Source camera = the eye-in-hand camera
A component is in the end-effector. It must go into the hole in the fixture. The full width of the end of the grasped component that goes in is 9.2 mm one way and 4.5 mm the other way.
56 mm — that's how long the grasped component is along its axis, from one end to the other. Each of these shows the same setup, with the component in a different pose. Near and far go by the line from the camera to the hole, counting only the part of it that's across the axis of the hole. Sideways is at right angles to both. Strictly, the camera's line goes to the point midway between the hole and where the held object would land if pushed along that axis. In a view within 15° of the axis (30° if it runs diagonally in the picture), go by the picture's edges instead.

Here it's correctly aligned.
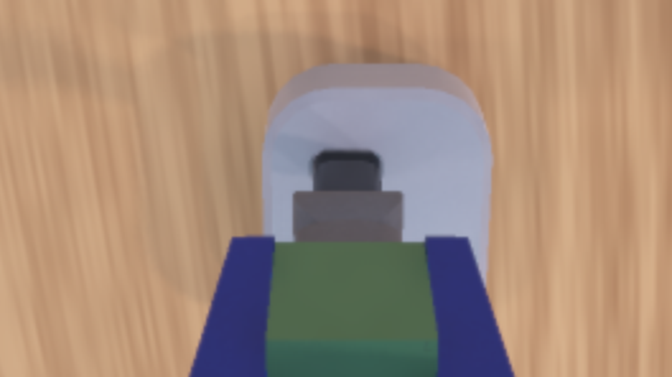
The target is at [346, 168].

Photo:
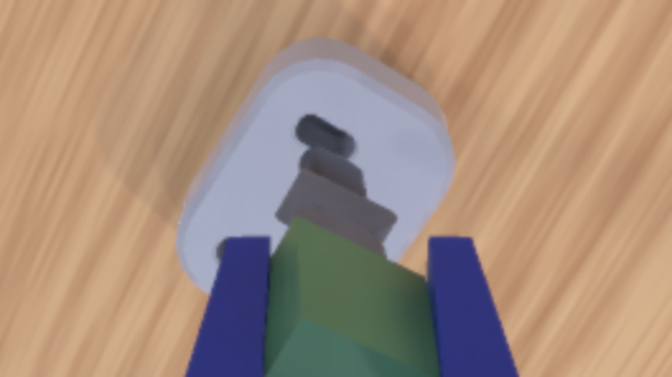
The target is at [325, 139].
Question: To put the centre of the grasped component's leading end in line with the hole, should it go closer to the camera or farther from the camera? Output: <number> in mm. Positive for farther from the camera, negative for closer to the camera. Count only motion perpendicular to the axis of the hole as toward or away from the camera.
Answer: 1
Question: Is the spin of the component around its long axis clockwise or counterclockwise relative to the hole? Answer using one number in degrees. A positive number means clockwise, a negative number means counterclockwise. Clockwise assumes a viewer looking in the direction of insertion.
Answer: -3
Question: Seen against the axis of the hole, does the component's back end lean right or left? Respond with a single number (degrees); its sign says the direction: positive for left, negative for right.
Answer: -3
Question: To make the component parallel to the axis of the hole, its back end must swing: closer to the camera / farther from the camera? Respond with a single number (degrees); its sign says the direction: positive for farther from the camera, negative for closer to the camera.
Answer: -2
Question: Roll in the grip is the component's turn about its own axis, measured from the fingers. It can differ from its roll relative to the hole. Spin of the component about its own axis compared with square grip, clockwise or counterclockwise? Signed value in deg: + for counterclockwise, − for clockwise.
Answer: -29

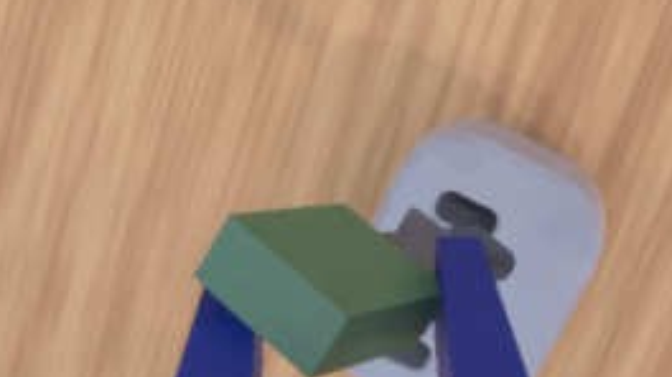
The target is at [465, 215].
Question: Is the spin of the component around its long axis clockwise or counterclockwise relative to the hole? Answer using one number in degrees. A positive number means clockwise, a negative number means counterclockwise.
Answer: 6
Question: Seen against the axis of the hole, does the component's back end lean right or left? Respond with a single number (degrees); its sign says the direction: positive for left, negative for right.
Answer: 20
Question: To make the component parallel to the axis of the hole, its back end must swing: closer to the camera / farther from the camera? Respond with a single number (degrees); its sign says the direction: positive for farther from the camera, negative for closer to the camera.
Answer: 3
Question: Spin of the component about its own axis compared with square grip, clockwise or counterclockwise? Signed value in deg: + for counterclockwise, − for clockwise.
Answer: -34

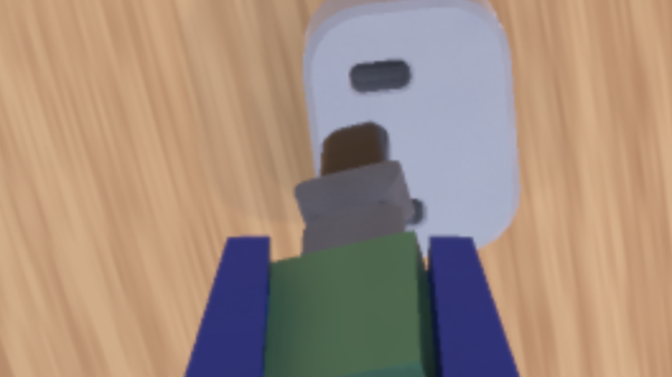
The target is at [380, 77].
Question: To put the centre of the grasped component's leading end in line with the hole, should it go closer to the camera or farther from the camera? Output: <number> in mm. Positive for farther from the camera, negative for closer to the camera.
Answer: 0
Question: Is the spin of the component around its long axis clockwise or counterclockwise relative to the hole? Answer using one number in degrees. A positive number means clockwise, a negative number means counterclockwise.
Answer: -9
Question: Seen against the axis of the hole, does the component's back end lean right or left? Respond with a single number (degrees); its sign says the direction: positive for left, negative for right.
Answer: 3
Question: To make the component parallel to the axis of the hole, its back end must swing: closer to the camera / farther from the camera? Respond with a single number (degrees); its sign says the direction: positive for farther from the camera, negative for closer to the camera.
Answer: -8
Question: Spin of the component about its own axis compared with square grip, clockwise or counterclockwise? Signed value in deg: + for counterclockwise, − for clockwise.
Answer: 16

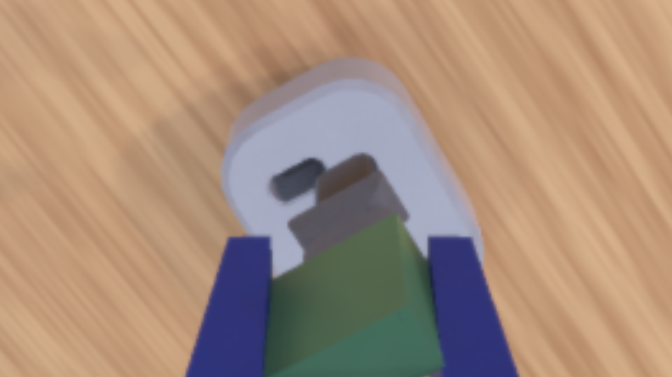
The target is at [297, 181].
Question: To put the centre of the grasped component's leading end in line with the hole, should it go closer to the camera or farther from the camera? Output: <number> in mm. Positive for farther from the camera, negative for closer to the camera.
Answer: 10
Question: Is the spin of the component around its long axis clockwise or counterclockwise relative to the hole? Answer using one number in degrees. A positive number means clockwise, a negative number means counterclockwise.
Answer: -1
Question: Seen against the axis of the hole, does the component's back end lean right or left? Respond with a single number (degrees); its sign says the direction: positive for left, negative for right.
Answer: 0
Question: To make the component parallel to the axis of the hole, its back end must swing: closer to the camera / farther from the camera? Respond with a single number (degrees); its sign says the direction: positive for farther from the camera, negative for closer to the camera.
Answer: 0
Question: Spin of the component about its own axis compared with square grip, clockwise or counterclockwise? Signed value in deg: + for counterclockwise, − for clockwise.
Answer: 31
